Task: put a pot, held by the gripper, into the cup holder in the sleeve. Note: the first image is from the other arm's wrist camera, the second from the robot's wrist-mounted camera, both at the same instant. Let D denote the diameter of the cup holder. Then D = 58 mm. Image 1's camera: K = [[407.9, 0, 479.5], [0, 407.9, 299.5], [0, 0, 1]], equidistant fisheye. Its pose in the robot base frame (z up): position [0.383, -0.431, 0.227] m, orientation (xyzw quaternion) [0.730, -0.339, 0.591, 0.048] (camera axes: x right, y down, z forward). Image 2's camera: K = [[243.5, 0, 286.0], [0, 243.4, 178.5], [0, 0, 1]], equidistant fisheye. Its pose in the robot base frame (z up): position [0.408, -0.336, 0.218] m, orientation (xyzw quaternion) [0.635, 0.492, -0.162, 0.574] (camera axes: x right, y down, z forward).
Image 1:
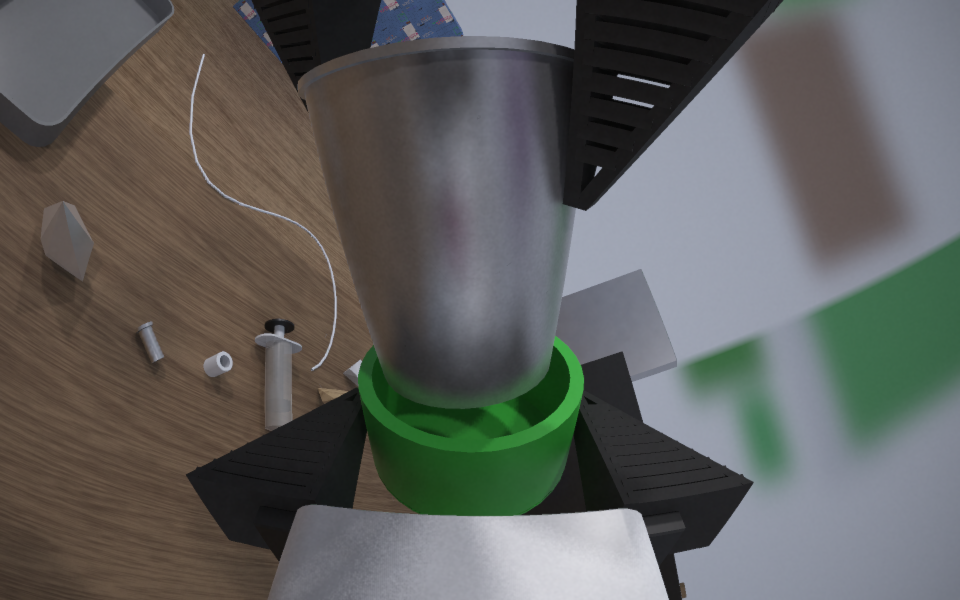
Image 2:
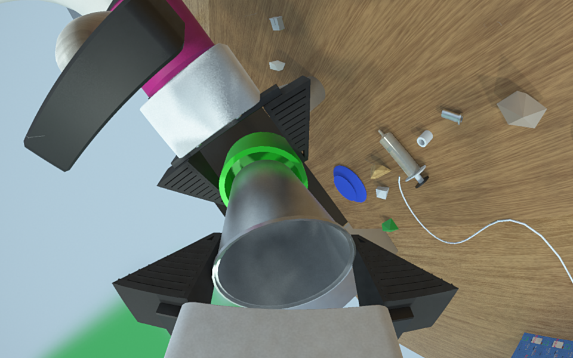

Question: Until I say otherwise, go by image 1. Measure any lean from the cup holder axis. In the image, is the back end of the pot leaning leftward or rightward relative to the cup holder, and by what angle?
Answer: Leftward, 4°
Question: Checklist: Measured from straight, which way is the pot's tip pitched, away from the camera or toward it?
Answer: The tip is pitched 6° toward the camera.
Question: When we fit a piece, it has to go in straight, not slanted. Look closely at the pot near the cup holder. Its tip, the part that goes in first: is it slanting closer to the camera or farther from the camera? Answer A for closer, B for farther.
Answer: A
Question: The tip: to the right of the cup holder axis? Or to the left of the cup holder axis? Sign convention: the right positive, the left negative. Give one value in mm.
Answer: -1.3
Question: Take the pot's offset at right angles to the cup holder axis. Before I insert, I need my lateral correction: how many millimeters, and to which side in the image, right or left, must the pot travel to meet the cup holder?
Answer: 1.3 mm, right
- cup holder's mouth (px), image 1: (471, 367)
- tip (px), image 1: (466, 359)
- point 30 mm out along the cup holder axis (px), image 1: (472, 272)
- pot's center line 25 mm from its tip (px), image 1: (460, 276)
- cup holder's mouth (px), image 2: (263, 188)
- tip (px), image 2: (264, 189)
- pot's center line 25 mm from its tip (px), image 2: (270, 210)
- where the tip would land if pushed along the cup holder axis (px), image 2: (264, 186)
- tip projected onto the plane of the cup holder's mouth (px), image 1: (466, 368)
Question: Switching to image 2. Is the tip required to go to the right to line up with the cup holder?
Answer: no
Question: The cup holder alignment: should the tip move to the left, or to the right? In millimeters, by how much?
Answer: 0.8 mm left
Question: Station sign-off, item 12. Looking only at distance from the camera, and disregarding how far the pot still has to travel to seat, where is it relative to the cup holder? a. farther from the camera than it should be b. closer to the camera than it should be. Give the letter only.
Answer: b
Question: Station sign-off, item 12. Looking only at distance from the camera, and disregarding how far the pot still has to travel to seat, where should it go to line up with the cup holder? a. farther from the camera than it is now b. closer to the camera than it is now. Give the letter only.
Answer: a
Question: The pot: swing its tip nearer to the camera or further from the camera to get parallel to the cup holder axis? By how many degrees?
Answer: 3° further
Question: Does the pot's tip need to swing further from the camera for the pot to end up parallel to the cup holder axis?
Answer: yes
